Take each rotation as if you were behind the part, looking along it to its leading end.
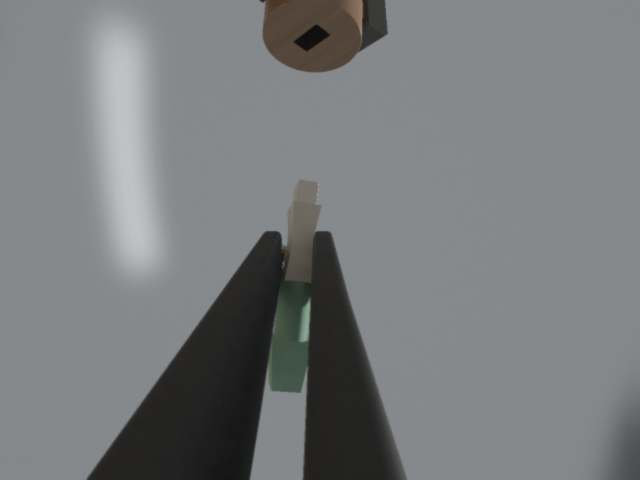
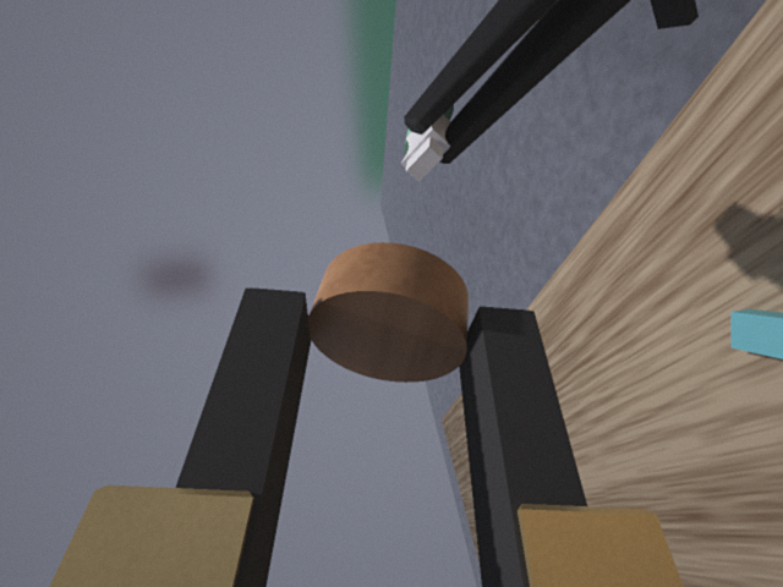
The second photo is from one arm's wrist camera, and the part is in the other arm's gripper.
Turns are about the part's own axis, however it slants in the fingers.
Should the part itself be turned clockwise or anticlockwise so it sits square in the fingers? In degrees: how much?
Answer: 11° anticlockwise
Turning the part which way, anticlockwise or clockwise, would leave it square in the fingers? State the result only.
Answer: anticlockwise
